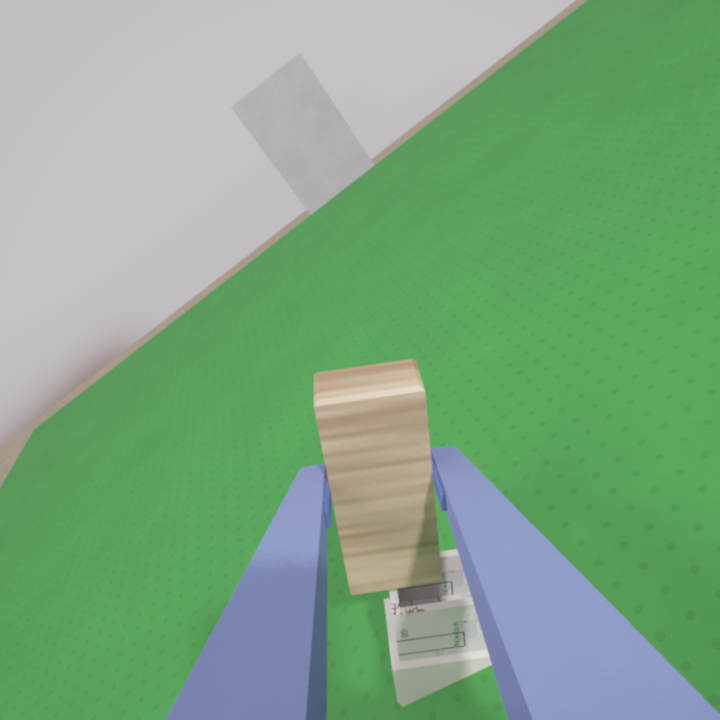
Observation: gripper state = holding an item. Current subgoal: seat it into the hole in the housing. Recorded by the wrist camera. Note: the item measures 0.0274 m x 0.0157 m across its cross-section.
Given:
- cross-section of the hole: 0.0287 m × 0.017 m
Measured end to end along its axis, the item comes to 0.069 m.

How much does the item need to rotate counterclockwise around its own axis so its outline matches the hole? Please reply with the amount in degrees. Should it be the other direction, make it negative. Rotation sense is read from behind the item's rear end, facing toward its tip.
0

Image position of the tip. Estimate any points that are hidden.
(394, 570)

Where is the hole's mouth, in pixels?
(441, 578)

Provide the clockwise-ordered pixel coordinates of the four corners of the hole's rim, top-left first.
(393, 564), (480, 551), (494, 594), (399, 607)

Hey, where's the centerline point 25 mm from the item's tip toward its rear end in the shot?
(385, 509)

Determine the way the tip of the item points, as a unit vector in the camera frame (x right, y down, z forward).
[0.13, 0.87, 0.47]

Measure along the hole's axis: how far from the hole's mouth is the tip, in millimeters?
7 mm

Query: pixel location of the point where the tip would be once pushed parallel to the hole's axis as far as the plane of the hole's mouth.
(396, 585)
